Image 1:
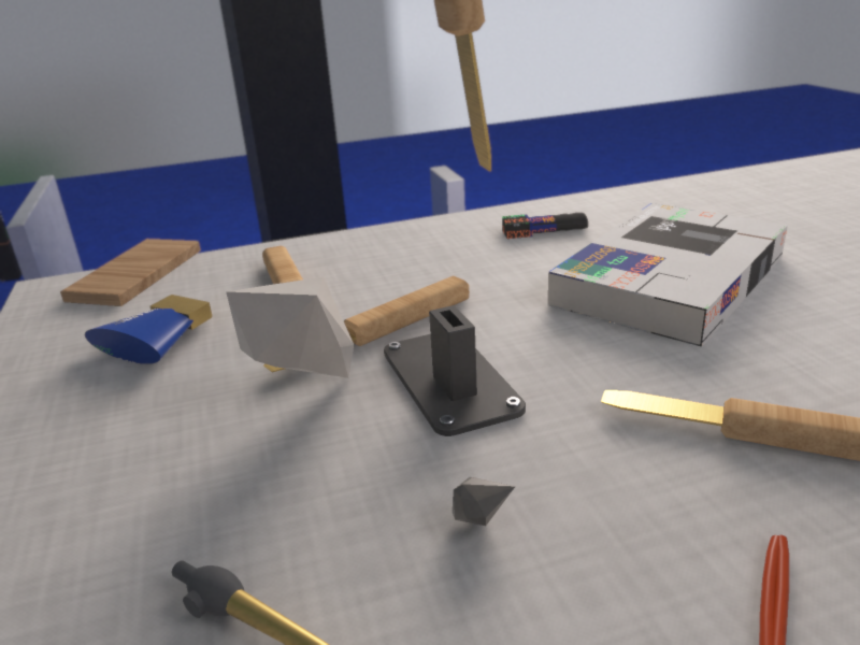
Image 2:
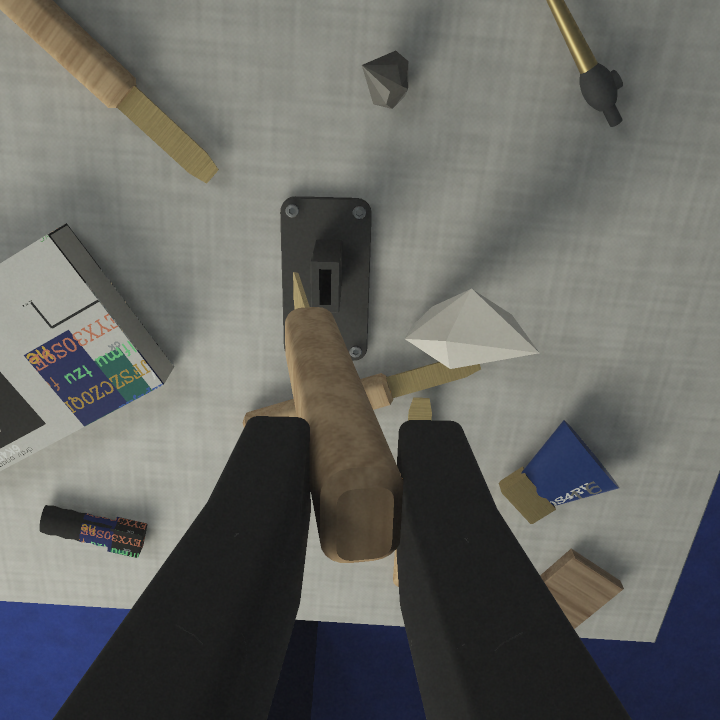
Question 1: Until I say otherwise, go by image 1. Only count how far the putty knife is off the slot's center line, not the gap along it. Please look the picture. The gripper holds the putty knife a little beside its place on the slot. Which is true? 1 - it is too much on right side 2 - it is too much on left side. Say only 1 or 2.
1

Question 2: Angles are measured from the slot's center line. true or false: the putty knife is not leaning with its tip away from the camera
false

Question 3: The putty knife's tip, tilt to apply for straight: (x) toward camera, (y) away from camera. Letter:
x

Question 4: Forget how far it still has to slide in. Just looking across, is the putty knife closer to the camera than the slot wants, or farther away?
closer

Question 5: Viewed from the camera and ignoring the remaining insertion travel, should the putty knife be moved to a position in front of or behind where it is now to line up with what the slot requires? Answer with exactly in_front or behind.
behind

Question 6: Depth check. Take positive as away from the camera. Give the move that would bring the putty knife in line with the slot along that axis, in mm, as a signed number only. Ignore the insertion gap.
+19.8

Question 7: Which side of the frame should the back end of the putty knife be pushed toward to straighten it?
Right

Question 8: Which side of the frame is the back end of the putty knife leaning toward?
Left
